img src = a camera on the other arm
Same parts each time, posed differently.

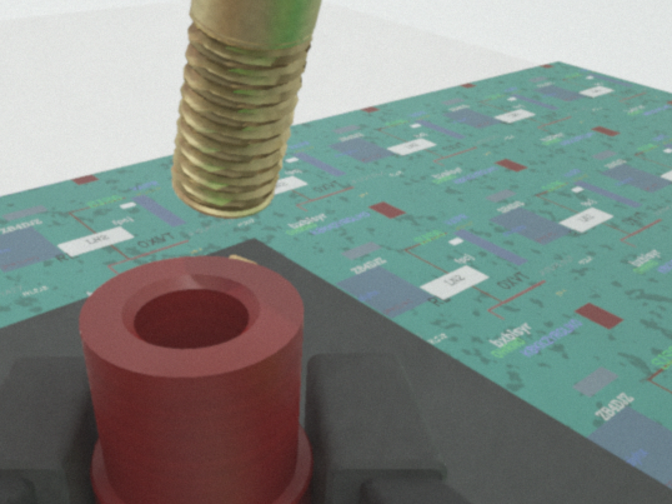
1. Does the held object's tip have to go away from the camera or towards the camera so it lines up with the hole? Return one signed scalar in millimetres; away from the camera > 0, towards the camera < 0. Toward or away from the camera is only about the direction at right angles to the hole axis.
-1.1
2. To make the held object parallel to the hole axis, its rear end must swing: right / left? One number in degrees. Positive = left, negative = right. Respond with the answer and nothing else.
+10
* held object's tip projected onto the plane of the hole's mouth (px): (226,300)
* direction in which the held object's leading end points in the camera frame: [-0.11, 0.63, 0.77]

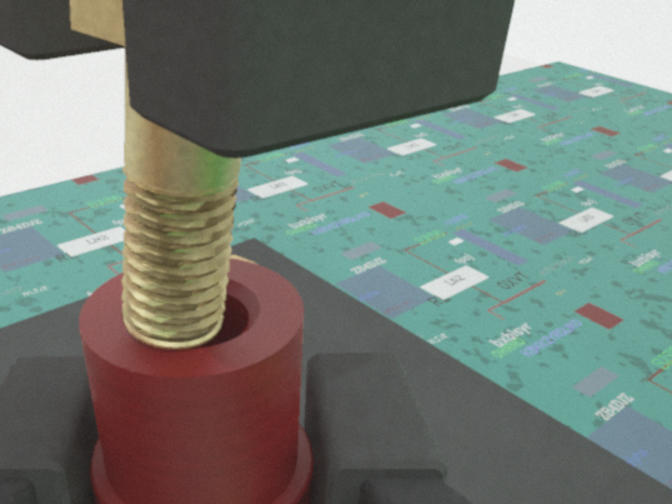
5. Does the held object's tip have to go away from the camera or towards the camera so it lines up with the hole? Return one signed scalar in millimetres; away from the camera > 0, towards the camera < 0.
+2.5
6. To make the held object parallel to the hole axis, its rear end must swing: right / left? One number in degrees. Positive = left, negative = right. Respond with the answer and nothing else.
+7
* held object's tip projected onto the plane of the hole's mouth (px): (173,327)
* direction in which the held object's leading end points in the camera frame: [-0.06, 0.76, 0.64]

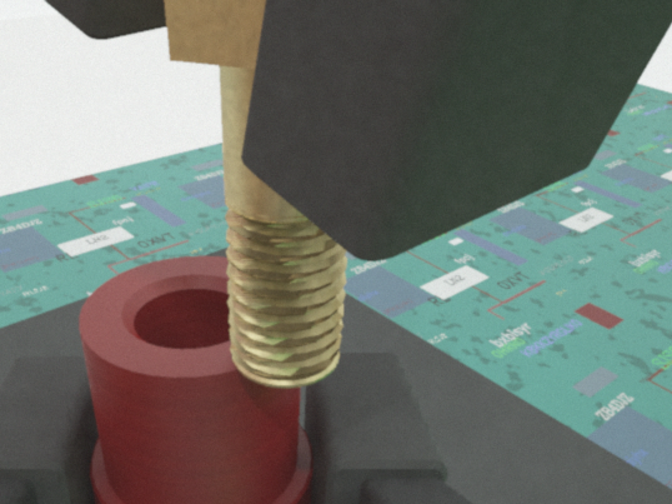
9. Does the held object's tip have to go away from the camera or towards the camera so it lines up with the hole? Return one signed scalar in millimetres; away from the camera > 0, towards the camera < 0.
+7.3
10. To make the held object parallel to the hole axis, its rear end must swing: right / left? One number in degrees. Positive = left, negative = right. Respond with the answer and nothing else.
-1
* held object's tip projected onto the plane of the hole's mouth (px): (284,358)
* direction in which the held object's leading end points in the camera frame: [0.07, 0.79, 0.60]

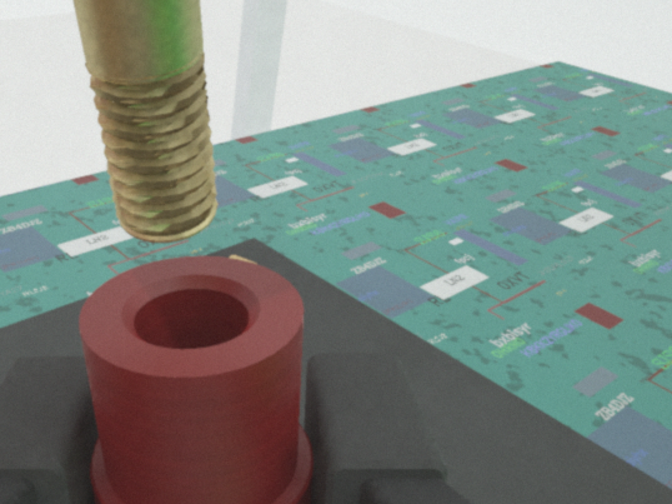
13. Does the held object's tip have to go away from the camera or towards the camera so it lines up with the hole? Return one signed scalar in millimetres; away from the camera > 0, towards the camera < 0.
-2.3
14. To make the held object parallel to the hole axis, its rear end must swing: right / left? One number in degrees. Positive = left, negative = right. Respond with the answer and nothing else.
-3
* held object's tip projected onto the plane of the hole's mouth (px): (174,296)
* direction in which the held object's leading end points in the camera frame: [0.10, 0.66, 0.74]

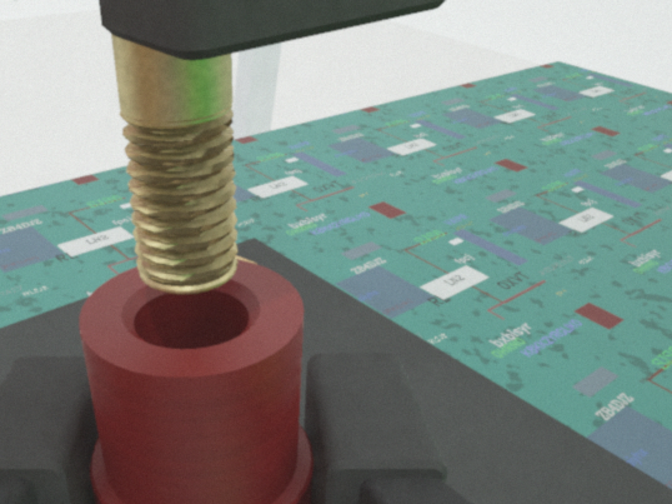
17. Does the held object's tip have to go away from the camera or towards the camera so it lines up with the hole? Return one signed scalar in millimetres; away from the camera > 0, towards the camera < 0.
0.0
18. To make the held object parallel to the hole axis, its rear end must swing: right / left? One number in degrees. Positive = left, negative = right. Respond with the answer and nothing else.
0
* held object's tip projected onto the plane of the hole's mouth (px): (190,308)
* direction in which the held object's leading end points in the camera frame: [0.06, 0.80, 0.59]

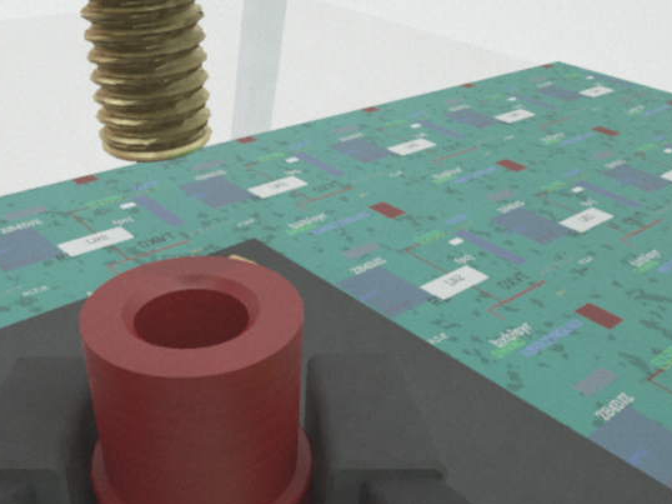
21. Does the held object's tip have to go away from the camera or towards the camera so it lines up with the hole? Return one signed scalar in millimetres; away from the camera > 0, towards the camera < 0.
0.0
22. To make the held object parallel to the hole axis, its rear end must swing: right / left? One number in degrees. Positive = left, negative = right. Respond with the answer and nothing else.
-1
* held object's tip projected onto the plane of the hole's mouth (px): (171,310)
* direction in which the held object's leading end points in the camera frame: [0.08, 0.79, 0.61]

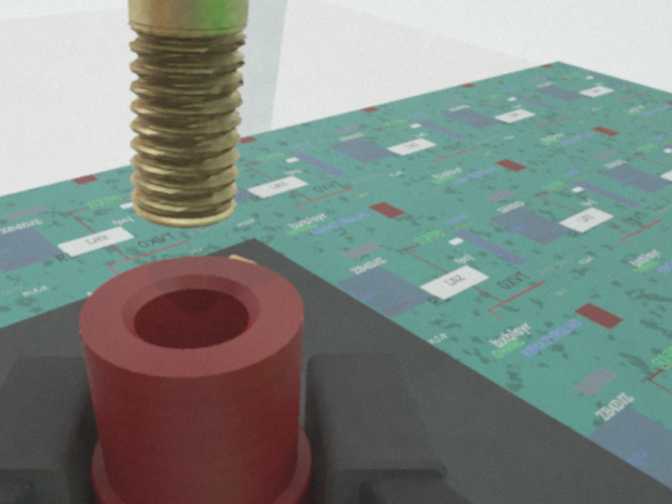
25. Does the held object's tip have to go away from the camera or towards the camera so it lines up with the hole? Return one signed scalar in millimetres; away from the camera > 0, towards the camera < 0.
-0.3
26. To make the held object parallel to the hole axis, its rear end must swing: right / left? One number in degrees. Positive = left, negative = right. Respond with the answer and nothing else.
+5
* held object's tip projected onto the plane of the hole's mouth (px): (190,307)
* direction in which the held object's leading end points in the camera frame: [-0.02, 0.83, 0.56]

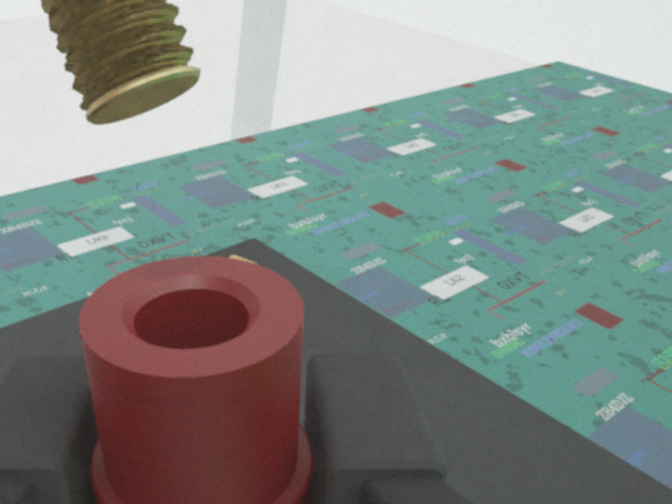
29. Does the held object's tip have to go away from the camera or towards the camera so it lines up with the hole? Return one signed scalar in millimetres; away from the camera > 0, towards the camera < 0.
+3.8
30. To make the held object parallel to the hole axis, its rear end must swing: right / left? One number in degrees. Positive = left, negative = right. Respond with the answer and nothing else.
-17
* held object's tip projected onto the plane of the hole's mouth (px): (167,336)
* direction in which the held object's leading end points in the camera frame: [0.36, 0.92, 0.16]
